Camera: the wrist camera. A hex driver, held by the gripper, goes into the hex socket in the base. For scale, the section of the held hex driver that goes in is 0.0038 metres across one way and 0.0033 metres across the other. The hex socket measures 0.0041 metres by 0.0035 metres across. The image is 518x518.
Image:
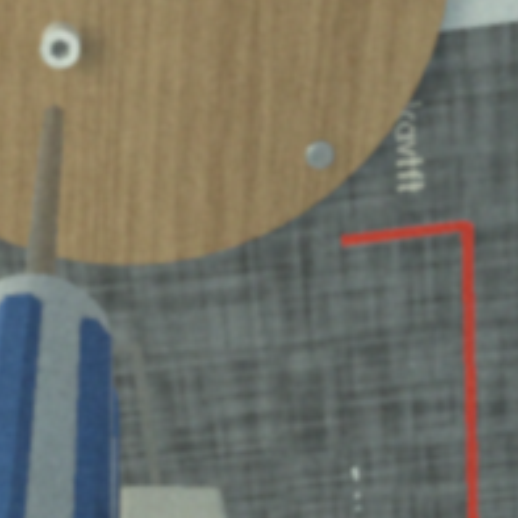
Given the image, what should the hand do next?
It's lined up and straight, so push it straight in.
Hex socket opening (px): (60,49)
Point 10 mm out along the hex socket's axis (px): (58,66)
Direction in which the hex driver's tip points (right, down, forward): [0.01, -0.51, 0.86]
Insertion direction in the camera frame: [0.01, -0.51, 0.86]
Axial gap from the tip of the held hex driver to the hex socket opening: 35.2 mm
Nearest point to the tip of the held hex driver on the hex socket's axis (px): (54,114)
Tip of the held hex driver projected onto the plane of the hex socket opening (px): (60,49)
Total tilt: 0 deg
